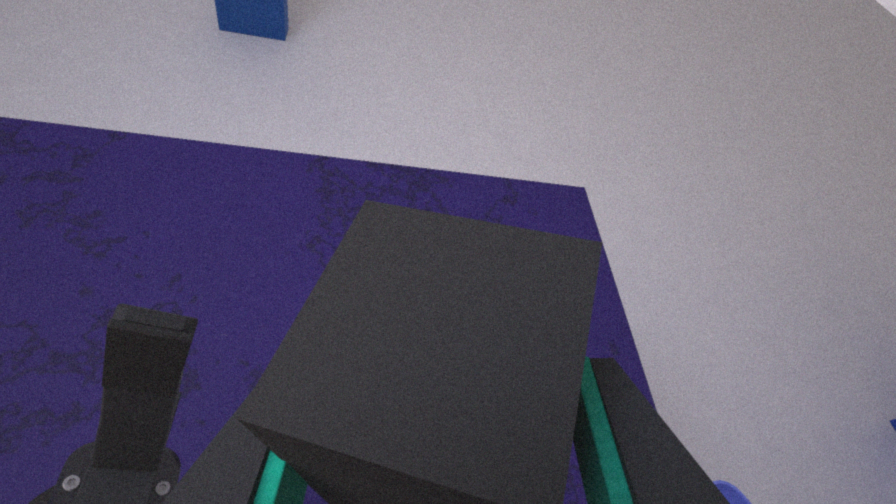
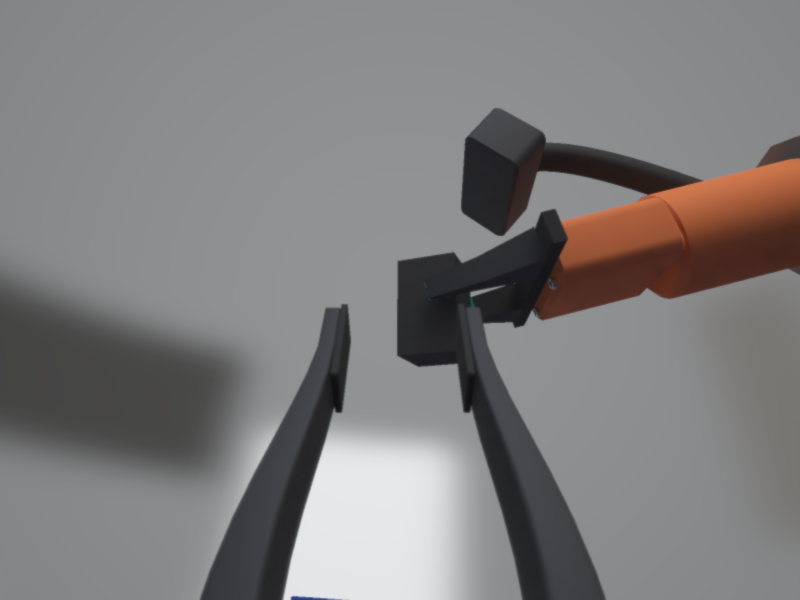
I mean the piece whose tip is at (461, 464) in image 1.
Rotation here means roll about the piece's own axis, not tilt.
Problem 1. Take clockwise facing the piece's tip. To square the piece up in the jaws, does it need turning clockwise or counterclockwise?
clockwise
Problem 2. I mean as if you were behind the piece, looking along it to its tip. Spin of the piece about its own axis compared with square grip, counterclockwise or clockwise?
clockwise
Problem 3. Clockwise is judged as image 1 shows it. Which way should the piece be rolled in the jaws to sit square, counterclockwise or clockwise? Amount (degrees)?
counterclockwise, 18°
